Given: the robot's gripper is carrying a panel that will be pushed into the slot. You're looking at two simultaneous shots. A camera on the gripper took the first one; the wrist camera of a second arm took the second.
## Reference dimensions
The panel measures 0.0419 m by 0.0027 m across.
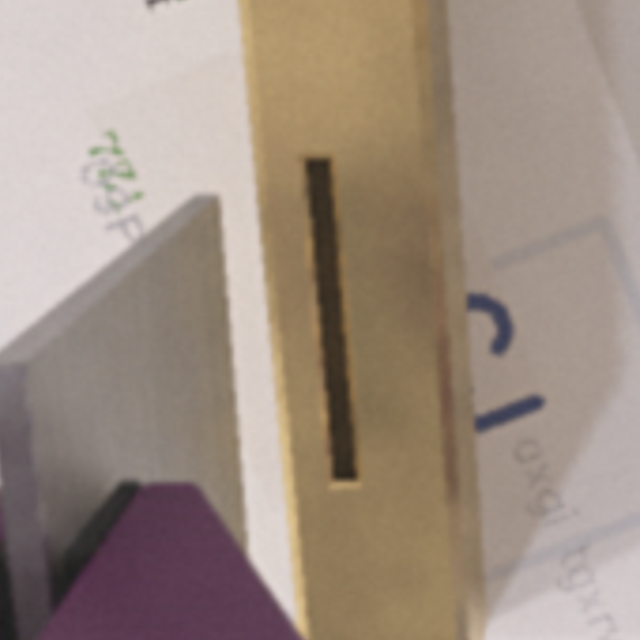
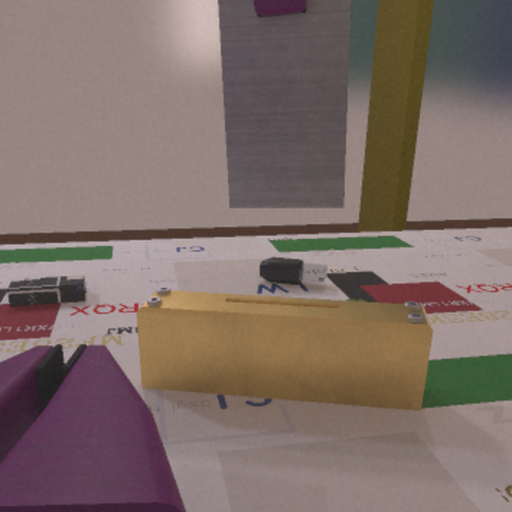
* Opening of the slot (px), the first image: (330, 324)
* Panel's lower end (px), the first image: (223, 383)
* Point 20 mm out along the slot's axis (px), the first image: (306, 352)
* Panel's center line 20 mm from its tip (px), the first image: (192, 431)
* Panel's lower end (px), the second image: (286, 207)
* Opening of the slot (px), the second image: (282, 302)
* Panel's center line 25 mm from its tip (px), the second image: (285, 135)
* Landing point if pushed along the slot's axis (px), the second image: (282, 296)
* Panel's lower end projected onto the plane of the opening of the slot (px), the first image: (278, 331)
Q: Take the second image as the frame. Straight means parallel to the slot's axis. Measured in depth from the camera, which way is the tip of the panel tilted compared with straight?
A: Away from the camera
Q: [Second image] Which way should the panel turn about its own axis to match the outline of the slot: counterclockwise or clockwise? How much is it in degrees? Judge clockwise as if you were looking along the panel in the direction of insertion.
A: 1.5° counterclockwise
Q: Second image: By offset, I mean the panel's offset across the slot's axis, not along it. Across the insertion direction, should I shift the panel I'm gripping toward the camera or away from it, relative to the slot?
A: I should shift it toward the camera.
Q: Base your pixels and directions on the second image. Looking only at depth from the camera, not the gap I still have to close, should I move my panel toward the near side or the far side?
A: Toward the near side.
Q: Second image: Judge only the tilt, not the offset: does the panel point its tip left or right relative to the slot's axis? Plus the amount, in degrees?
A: 2.8° right
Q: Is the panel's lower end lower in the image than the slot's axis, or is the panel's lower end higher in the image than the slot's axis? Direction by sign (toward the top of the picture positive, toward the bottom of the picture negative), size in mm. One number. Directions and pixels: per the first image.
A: -1
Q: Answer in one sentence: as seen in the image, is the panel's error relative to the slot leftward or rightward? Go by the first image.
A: Its error is leftward.
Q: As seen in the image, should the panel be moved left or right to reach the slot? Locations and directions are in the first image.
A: Right
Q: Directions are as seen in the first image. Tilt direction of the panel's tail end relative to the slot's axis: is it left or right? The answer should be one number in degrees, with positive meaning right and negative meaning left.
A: 2.8
